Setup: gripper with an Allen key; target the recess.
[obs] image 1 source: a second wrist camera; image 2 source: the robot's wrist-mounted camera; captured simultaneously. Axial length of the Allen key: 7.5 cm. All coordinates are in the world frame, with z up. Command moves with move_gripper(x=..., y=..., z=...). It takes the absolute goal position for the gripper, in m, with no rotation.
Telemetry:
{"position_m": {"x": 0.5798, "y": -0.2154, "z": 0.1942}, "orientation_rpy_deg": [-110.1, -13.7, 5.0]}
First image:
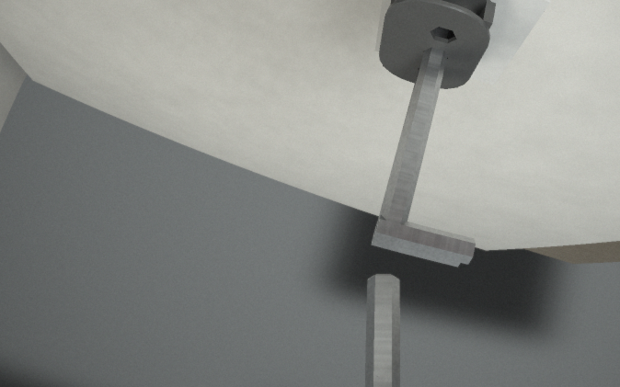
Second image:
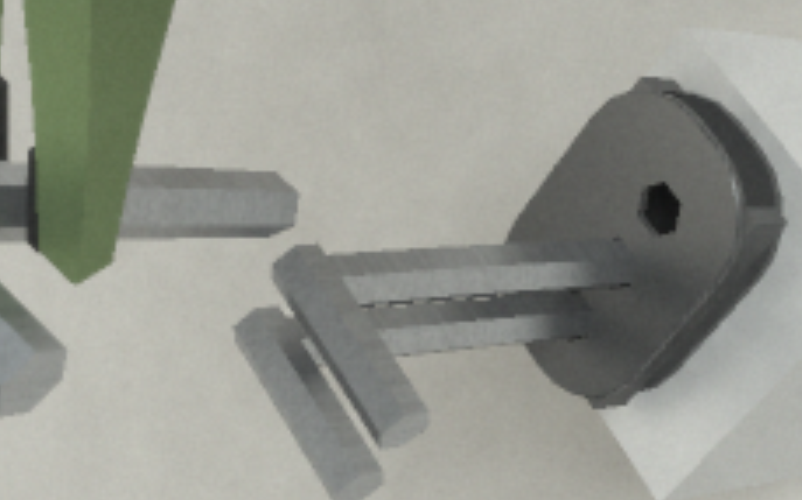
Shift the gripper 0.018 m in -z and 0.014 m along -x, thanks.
move_gripper(x=0.5658, y=-0.2154, z=0.1762)
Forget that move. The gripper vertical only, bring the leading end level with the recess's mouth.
move_gripper(x=0.5798, y=-0.2154, z=0.1183)
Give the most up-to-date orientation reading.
[-110.1, -13.7, 5.0]
